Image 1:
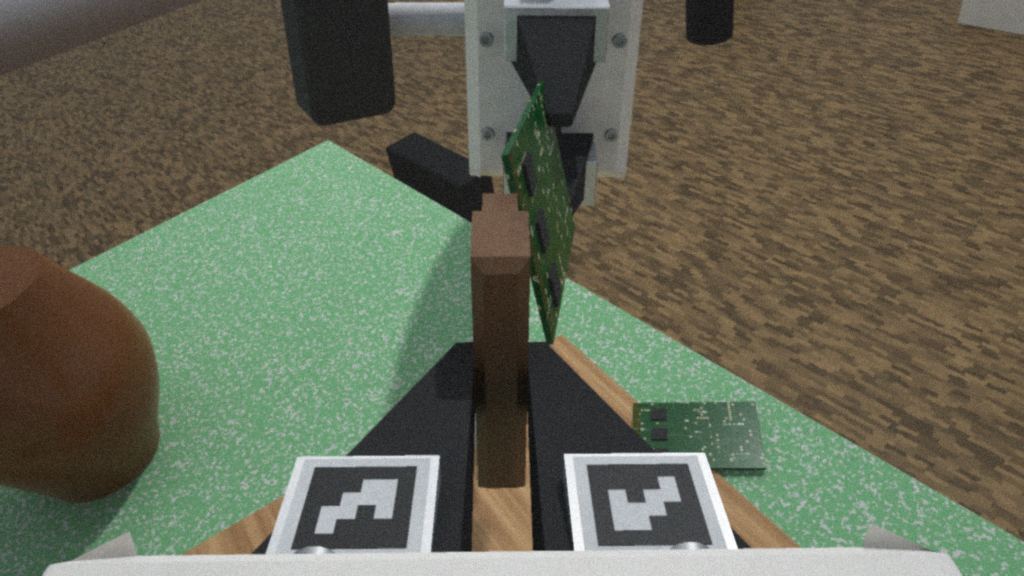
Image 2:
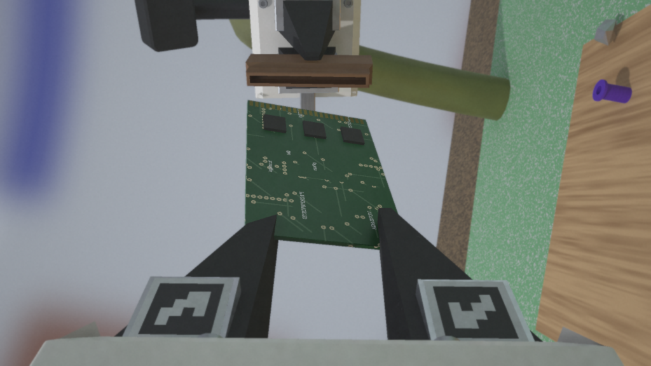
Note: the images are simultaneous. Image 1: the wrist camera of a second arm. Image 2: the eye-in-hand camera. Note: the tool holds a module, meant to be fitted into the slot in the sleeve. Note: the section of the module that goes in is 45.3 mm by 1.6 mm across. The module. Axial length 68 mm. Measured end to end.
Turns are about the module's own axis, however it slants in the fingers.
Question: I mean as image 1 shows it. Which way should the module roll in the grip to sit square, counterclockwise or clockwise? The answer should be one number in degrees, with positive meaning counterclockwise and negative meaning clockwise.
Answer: -14
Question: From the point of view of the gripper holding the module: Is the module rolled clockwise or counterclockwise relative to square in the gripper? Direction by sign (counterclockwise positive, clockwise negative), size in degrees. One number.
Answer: -14
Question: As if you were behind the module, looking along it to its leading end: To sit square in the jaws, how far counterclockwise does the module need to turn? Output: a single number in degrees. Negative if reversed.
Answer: +14
